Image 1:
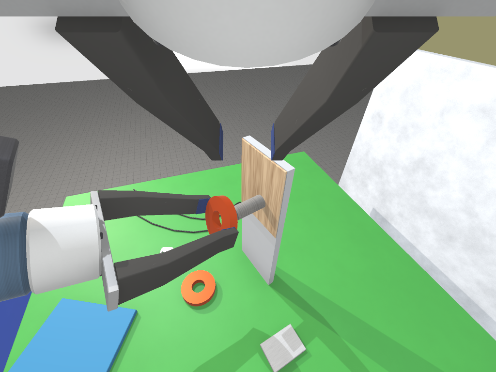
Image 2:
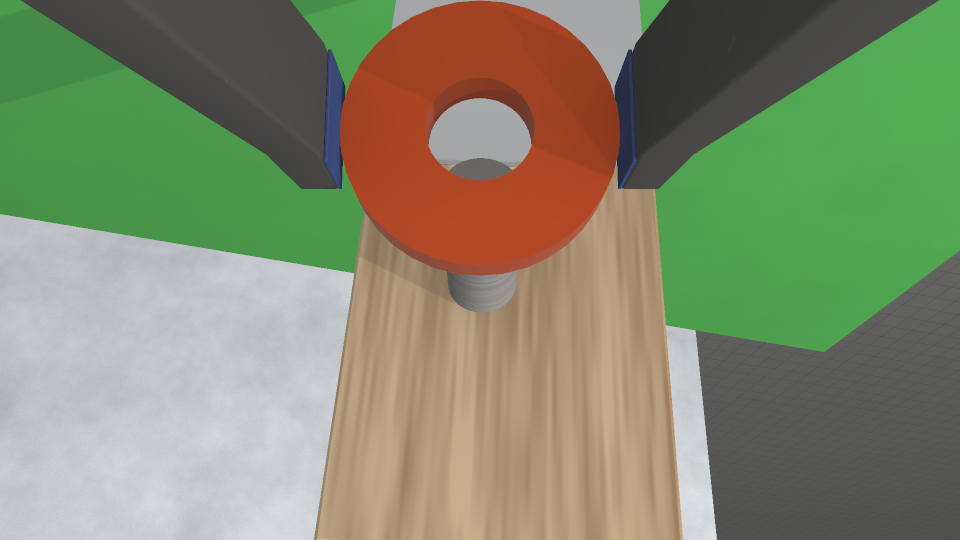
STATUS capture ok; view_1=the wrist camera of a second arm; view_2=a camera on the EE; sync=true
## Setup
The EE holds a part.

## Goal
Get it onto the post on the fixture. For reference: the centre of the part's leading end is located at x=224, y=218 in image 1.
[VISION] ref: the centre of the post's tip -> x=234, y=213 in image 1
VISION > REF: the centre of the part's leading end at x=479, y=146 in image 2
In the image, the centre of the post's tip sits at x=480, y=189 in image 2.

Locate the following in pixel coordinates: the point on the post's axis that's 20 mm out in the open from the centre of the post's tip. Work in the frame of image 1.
x=219, y=220
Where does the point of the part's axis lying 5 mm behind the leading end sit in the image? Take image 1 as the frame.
x=220, y=219
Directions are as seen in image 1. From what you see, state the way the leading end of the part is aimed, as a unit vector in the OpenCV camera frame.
[0.78, -0.05, 0.62]
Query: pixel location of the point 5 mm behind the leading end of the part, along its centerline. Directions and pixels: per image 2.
x=479, y=137
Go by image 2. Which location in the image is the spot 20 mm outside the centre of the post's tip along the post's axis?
x=479, y=124
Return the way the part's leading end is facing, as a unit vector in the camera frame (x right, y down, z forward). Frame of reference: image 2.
[0.00, 0.21, 0.98]
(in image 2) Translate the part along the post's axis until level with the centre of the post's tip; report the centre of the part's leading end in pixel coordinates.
x=480, y=190
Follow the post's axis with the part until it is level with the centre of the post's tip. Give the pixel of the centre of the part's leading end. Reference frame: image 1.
x=234, y=213
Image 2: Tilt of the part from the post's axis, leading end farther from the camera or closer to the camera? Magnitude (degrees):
farther, 20.5°
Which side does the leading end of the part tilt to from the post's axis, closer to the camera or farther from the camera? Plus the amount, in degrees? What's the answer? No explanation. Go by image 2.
farther, 20.5°
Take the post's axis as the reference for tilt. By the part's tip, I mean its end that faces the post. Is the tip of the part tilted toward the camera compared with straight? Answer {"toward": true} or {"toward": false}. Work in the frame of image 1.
{"toward": false}
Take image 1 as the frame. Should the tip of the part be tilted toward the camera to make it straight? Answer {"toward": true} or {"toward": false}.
{"toward": true}
